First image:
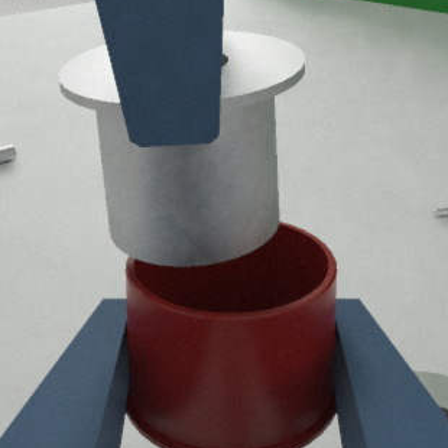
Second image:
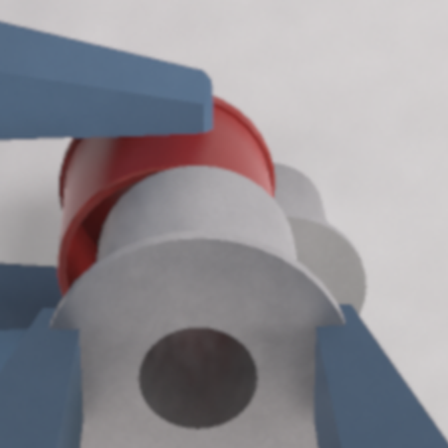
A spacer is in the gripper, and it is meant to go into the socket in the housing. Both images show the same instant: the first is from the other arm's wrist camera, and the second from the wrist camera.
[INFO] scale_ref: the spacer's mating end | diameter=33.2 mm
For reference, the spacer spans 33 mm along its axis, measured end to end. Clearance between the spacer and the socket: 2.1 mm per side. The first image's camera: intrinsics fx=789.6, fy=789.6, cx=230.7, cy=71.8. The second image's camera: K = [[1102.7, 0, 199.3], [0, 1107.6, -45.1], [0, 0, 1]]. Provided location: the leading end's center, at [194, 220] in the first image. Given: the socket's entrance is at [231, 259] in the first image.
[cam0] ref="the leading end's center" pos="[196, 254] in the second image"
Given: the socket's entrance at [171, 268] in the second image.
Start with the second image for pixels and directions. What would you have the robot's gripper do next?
Swing the spacer's tail end 3 degrees to the right and 3 degrees away from the viewer, pivoting on its leading end. Move the spacer 0.0045 m to the left and 0.0068 m away from the viewer. Then slide it straight in.
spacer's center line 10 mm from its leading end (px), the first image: [191, 174]
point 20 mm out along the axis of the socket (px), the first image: [231, 162]
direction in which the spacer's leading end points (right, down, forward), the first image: [0.06, 0.95, 0.30]
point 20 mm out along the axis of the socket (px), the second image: [176, 343]
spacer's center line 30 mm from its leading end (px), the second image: [198, 367]
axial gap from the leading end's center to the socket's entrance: 0.0063 m
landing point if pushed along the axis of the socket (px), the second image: [194, 233]
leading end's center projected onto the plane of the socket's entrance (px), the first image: [195, 249]
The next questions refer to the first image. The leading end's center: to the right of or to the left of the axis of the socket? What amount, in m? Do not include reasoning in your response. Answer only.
left, 0.0070 m
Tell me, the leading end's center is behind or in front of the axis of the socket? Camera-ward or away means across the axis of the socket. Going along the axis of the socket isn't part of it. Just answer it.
behind
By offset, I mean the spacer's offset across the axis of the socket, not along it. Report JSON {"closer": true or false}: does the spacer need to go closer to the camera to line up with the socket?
{"closer": true}
